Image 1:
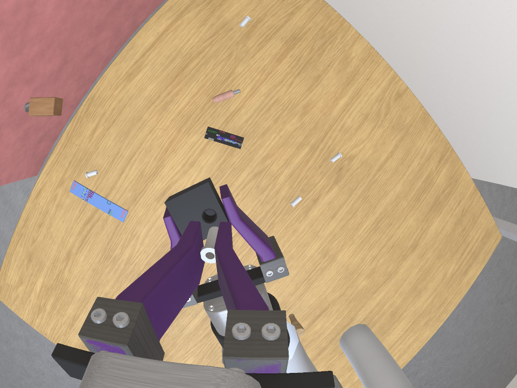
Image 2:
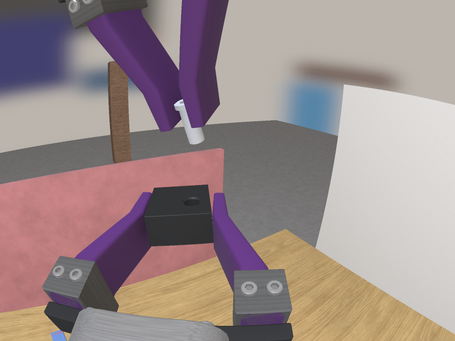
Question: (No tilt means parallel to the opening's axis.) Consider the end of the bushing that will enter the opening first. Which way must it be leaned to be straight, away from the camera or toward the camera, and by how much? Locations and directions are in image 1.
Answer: Away from the camera, 17°

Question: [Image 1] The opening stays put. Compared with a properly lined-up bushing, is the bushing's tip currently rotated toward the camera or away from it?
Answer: The tip is rotated 17° toward the camera.

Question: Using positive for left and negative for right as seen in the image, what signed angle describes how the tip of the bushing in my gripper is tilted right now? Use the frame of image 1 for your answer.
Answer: -5°

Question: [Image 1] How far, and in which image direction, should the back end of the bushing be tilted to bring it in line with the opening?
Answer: 5° to the right

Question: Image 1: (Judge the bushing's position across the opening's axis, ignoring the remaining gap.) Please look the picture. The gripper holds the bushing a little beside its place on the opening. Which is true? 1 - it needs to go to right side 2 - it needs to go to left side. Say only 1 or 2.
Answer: 2

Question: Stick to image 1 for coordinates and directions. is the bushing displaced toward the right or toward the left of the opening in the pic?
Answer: toward the right

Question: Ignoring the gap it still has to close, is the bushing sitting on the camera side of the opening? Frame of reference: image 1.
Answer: Yes

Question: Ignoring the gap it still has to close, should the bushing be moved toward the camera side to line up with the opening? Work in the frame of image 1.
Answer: No
